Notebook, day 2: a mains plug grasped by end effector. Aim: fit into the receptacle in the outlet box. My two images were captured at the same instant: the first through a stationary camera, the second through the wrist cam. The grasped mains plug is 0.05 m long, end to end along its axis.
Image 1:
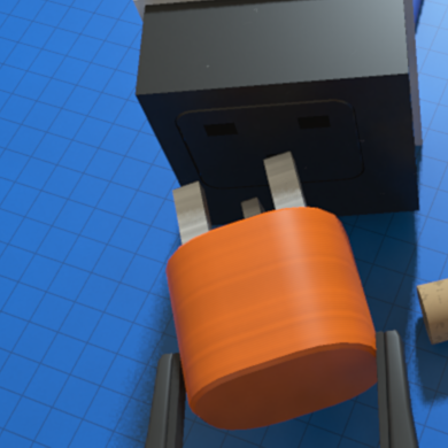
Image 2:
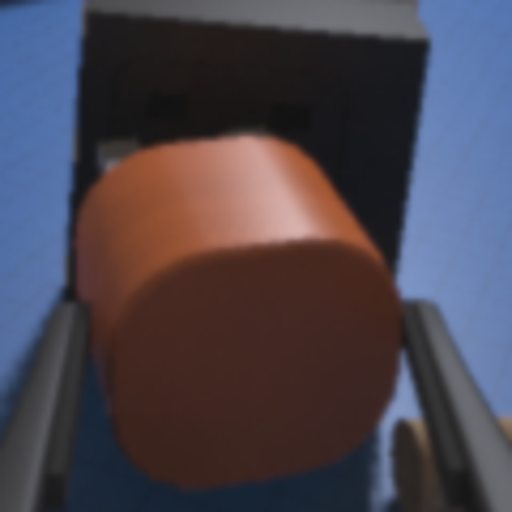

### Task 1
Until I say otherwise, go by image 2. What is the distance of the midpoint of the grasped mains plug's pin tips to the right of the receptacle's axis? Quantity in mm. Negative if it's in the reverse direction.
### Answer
-7.4
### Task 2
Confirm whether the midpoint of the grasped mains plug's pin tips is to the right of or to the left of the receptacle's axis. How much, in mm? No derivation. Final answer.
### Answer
Left, 7.4 mm
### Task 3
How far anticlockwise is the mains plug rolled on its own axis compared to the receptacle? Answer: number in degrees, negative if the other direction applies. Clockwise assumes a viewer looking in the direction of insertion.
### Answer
5
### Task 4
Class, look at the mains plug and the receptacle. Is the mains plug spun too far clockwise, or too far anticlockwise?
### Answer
anticlockwise
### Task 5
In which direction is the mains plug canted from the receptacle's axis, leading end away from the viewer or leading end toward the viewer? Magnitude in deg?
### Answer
Toward, 2 degrees
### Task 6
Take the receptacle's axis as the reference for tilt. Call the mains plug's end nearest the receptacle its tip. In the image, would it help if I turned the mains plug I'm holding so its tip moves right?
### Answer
Yes
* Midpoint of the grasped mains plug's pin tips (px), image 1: (244, 192)
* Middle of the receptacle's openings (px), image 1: (274, 147)
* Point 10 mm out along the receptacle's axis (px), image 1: (273, 183)
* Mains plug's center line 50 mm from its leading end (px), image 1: (290, 390)
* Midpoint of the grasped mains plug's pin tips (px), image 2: (181, 195)
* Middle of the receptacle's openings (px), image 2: (224, 161)
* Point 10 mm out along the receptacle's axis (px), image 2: (225, 185)
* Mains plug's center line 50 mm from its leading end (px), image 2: (260, 367)
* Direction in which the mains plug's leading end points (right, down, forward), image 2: [-0.23, -0.28, 0.93]
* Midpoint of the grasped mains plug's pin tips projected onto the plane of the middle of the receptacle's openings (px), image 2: (182, 168)
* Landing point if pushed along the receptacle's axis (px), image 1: (246, 154)
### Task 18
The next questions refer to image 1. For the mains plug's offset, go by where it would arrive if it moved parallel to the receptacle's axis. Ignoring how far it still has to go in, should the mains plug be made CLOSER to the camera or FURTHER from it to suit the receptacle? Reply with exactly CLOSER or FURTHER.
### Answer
CLOSER
